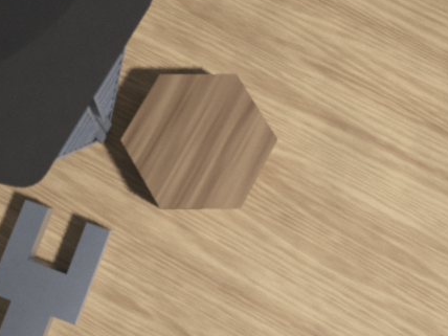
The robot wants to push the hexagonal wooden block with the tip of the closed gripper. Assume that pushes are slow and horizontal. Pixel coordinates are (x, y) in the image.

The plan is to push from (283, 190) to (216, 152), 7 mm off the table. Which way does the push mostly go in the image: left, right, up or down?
left

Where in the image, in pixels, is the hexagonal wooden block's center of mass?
(197, 143)

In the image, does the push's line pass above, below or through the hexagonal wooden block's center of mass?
Through it

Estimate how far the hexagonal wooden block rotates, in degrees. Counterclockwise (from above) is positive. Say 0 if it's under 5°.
0
